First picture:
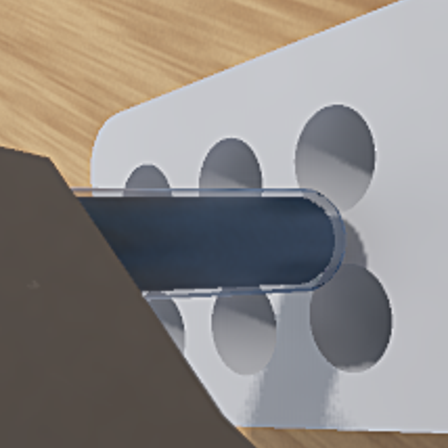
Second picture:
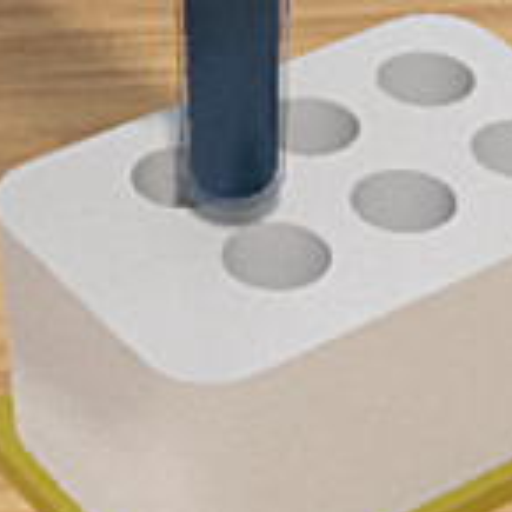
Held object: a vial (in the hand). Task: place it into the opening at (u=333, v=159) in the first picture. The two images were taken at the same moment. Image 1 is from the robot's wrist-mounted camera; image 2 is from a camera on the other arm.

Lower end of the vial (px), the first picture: (310, 240)
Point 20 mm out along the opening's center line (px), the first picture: (172, 160)
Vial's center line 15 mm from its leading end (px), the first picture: (193, 243)
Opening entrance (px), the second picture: (276, 255)
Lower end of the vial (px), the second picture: (234, 181)
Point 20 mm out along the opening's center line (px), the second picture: (286, 61)
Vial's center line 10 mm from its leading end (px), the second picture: (233, 88)
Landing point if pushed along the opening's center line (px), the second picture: (233, 213)
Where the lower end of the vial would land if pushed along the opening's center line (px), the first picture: (337, 239)

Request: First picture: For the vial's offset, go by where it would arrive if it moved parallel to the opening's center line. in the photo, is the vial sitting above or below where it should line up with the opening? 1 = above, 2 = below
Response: 2

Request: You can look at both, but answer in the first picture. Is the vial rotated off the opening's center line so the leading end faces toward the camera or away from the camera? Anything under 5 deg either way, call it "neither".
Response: neither

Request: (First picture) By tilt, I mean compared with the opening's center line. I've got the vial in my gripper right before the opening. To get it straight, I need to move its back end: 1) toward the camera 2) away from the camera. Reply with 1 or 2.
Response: 2

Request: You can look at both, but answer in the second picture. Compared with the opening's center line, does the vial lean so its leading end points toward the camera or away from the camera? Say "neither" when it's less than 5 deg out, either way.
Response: neither

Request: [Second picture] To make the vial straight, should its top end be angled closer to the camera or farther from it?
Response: It should be angled farther from the camera.

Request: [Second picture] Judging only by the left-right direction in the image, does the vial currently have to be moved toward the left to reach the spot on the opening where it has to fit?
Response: No

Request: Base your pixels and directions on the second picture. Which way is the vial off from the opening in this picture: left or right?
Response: left
